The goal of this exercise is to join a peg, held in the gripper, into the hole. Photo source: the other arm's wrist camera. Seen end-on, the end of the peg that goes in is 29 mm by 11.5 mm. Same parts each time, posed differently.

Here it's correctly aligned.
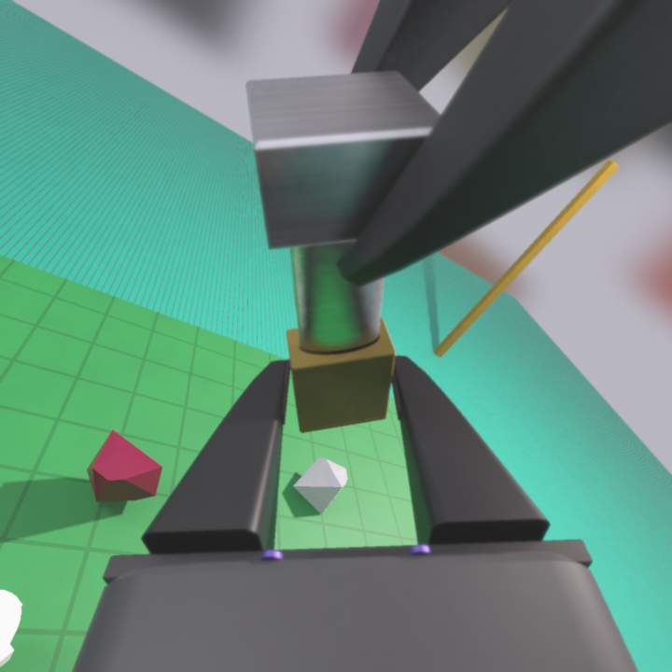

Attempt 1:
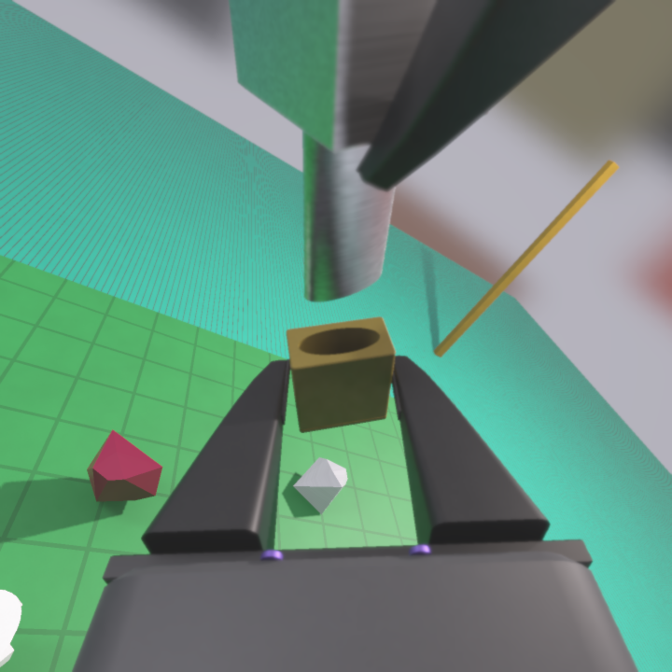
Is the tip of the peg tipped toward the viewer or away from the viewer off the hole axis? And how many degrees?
away, 1 deg

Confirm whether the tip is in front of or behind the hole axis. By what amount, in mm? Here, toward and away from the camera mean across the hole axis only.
behind, 2 mm

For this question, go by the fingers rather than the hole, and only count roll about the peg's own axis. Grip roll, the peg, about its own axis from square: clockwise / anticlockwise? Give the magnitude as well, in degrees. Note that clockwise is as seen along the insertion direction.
anticlockwise, 23 deg

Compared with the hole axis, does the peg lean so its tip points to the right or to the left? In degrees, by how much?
left, 3 deg

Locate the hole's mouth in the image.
(339, 340)

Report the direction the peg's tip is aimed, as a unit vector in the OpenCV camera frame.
[-0.05, 0.68, 0.74]

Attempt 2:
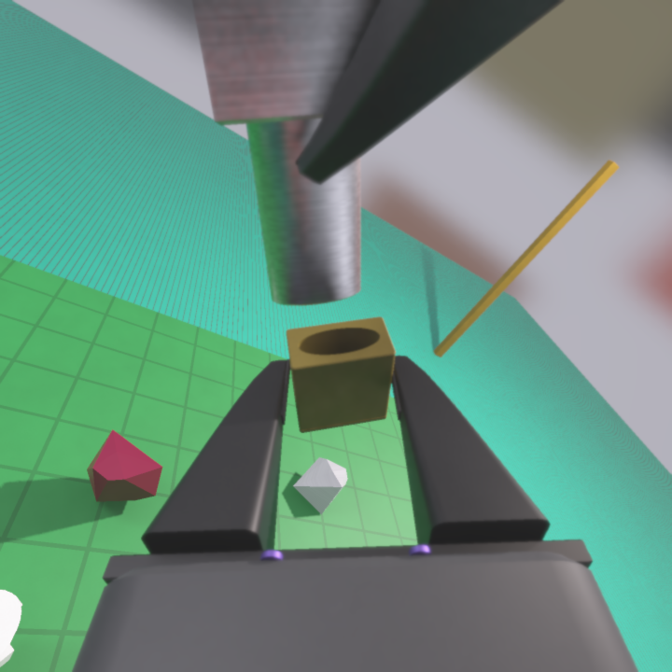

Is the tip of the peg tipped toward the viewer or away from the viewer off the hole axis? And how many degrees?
toward, 10 deg

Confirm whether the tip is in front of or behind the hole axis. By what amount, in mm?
in front, 1 mm

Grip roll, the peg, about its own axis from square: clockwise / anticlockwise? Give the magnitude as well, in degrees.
0 deg

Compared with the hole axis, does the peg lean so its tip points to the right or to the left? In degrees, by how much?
right, 1 deg

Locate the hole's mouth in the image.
(339, 340)

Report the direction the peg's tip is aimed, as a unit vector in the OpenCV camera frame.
[0.03, 0.81, 0.59]

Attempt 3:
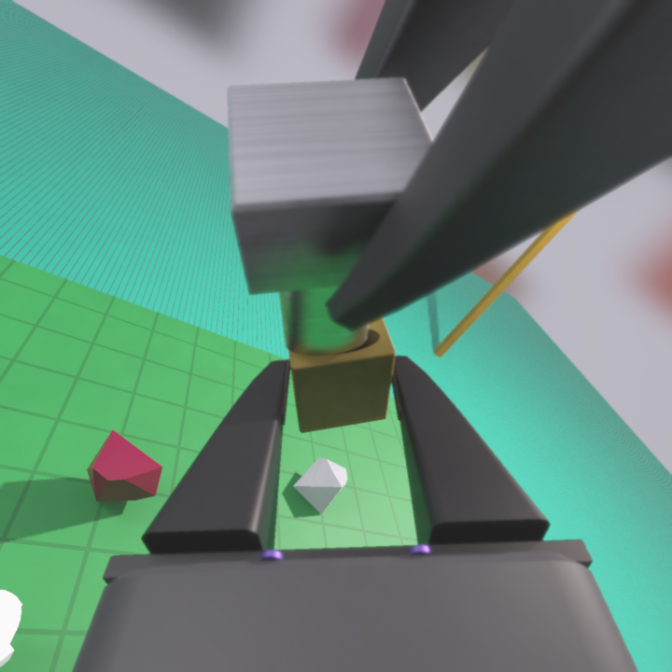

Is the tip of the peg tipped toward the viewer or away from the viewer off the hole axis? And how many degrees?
away, 11 deg

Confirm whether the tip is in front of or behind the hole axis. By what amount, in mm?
in front, 2 mm

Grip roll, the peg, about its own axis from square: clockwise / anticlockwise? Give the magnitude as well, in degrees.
0 deg

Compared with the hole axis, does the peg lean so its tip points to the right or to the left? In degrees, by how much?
left, 2 deg

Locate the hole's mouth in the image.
(339, 340)

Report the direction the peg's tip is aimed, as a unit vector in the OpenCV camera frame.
[-0.03, 0.54, 0.84]

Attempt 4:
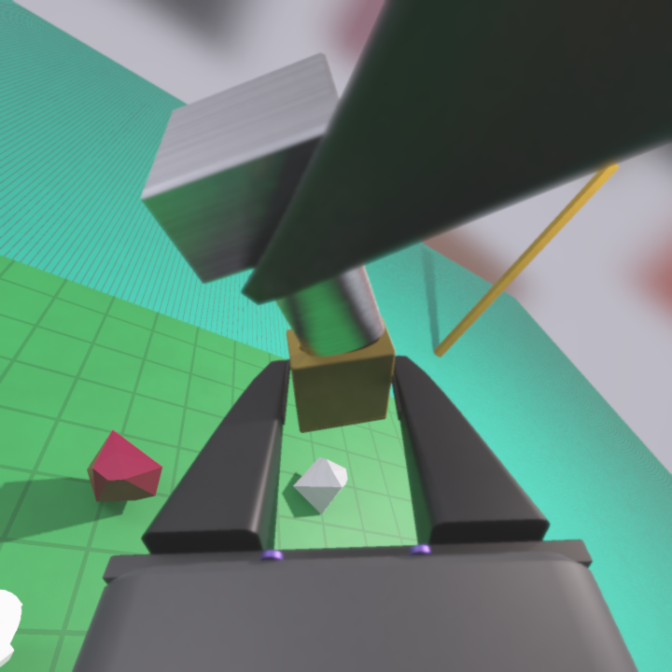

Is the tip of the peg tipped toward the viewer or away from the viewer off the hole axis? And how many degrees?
away, 4 deg

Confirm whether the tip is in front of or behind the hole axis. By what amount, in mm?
in front, 4 mm

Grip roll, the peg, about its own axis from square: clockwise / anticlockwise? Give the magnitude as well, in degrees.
anticlockwise, 18 deg

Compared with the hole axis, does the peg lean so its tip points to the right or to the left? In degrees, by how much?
right, 16 deg

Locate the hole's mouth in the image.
(339, 340)

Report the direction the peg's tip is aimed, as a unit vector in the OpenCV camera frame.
[0.29, 0.61, 0.73]
